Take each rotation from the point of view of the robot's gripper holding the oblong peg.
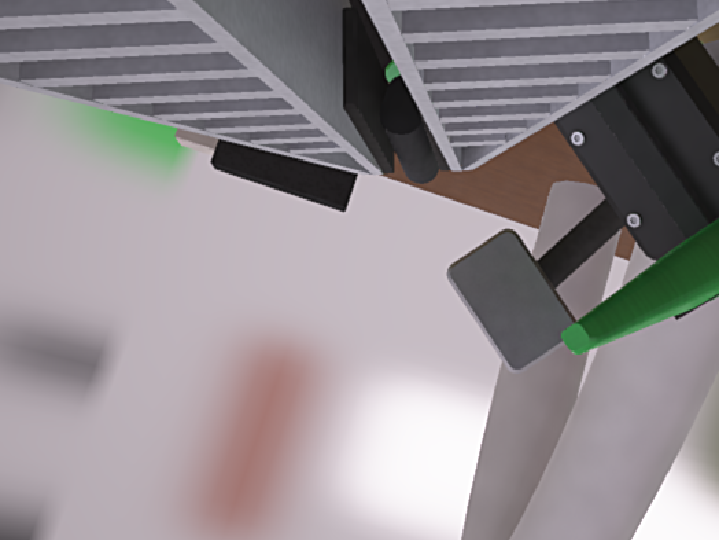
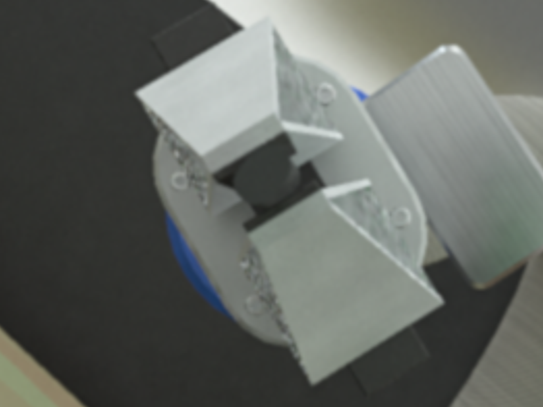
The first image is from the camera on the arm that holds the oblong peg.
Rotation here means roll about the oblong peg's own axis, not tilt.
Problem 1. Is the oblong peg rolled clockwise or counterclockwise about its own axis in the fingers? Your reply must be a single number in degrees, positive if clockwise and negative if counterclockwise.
19
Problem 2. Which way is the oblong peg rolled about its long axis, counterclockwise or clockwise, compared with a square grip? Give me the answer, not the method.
clockwise
